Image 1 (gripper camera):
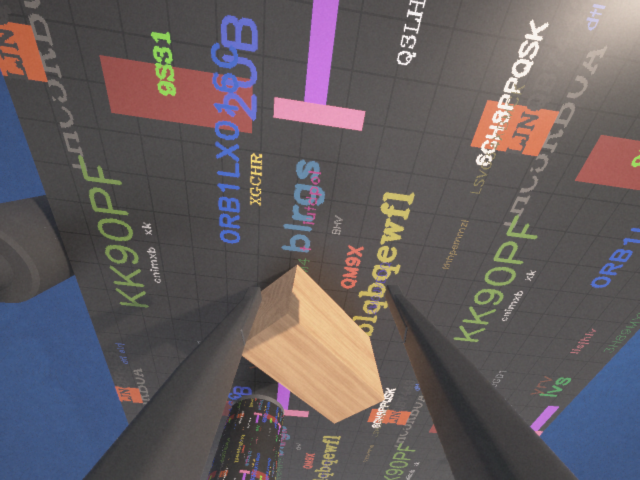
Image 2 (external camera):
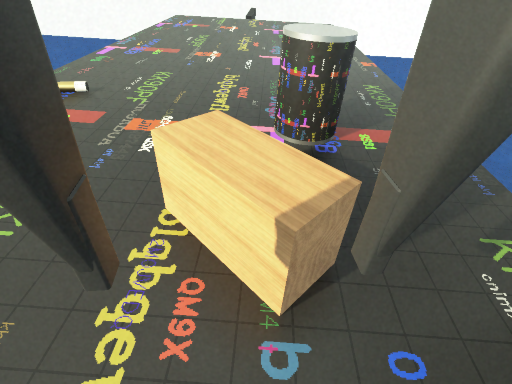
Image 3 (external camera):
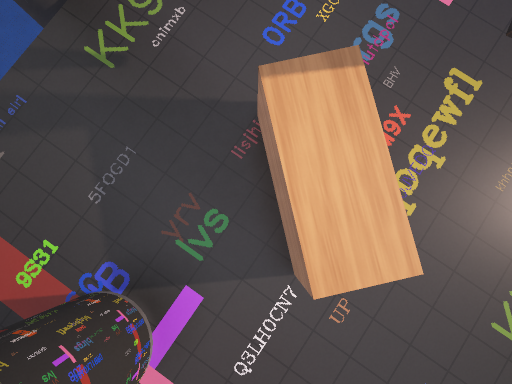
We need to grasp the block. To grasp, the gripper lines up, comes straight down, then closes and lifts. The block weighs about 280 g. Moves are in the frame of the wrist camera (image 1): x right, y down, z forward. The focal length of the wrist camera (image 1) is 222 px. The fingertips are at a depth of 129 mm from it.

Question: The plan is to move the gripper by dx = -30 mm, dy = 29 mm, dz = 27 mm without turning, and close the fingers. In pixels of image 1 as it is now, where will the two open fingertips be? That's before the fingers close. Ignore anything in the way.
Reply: (228, 325) and (331, 324)

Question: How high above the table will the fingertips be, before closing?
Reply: 70 mm

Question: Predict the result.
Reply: The fingers miss it, and close on air.

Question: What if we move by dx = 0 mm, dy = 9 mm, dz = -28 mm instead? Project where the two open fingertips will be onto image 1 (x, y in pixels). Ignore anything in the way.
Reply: (245, 328) and (403, 325)

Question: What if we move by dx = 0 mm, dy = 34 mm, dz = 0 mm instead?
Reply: (261, 352) and (385, 350)

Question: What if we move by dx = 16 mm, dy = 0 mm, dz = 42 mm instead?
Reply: (296, 280) and (390, 278)

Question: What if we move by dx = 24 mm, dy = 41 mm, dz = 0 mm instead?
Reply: (302, 364) and (426, 363)

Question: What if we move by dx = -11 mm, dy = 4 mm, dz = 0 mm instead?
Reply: (242, 300) and (366, 298)

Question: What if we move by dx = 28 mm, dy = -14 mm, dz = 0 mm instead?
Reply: (309, 269) and (433, 267)

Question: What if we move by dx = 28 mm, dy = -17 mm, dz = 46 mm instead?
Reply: (312, 257) and (403, 256)

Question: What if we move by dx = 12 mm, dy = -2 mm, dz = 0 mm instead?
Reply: (281, 289) and (405, 288)
